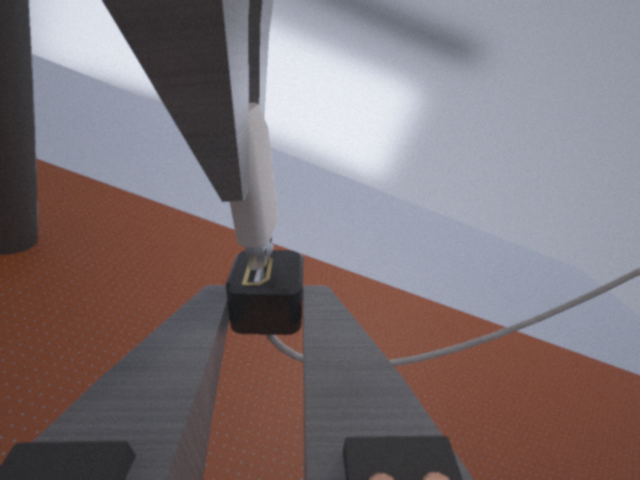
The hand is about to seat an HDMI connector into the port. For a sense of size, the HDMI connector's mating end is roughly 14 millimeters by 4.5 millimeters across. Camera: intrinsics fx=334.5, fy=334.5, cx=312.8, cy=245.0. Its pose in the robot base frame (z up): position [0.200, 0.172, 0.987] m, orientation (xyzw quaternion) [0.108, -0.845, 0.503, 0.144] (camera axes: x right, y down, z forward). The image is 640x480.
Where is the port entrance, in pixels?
(259, 268)
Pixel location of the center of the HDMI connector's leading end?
(262, 256)
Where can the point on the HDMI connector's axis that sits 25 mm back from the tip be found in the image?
(251, 180)
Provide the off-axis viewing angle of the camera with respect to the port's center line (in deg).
57°
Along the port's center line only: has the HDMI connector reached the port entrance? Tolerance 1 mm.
yes
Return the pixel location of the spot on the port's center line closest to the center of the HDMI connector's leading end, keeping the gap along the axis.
(258, 266)
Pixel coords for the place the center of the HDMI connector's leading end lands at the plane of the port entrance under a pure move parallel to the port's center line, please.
(262, 259)
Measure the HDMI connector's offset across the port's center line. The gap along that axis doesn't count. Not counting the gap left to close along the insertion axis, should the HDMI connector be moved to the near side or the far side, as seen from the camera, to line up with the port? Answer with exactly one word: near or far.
near
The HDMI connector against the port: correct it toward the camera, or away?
toward the camera
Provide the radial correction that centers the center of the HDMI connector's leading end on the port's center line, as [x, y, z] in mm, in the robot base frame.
[0.2, 5.2, -0.2]
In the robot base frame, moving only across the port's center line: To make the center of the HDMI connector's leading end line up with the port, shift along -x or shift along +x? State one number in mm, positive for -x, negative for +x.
-0.2
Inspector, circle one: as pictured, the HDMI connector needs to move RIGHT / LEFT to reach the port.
Left
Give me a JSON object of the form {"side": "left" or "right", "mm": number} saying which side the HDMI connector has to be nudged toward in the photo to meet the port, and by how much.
{"side": "left", "mm": 1.2}
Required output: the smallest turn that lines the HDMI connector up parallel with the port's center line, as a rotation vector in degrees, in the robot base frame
[4, -4, -1]
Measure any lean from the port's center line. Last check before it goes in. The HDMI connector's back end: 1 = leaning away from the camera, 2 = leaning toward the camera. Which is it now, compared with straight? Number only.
2
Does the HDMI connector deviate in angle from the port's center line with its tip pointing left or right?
right
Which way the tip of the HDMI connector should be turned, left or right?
It should be turned to the left.
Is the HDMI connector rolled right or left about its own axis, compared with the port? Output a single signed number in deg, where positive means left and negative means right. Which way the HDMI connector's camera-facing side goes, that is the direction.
9
